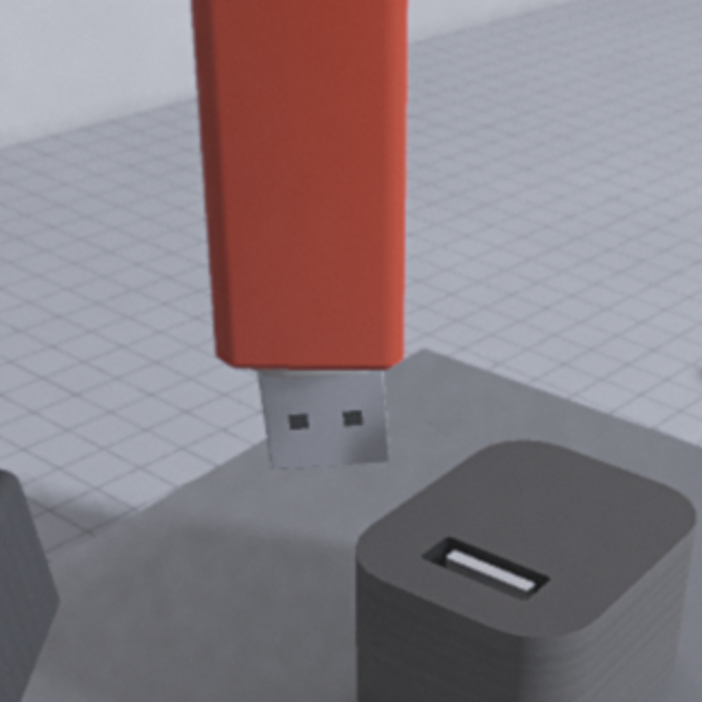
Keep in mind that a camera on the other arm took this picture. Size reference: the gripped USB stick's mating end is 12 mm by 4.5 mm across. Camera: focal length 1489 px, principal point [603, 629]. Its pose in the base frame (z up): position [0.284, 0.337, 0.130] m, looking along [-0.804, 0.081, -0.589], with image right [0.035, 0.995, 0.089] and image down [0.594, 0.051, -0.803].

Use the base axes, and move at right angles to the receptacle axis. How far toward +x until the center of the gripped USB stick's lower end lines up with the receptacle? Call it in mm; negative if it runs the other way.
11.1
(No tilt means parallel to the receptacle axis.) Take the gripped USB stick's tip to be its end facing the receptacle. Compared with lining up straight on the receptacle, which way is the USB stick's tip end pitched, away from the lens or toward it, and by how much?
Away from the lens, 5°
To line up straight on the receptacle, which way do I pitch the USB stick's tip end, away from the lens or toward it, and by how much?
Toward the lens, 5°
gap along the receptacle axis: 5.4 mm
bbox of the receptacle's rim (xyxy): [418, 535, 553, 602]
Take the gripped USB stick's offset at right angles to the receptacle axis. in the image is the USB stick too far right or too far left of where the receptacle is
too far left
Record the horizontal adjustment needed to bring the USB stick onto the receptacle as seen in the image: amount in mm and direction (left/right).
15.6 mm right
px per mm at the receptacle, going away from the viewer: 5.7
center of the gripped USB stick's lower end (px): [331, 454]
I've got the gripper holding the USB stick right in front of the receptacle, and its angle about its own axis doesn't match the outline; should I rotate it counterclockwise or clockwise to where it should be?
Rotate it 39° clockwise.
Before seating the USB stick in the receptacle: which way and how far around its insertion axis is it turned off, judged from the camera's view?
counterclockwise 39°
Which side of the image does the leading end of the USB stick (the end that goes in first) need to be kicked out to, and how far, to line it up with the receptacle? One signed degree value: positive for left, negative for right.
4°
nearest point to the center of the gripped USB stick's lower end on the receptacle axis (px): [488, 522]
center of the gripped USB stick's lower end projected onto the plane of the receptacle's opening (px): [331, 499]
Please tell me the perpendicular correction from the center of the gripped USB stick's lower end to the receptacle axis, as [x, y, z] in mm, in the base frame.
[11.1, 16.4, 0.0]
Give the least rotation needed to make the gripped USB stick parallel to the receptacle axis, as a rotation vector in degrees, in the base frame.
[-4, -5, 0]
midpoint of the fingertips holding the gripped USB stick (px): [310, 320]
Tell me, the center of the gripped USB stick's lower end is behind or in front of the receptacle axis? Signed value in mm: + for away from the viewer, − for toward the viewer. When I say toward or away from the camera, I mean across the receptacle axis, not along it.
12.1
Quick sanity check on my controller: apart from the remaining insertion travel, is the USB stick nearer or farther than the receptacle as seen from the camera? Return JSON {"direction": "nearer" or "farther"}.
{"direction": "farther"}
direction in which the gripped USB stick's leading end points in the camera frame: [-0.02, 0.75, 0.66]
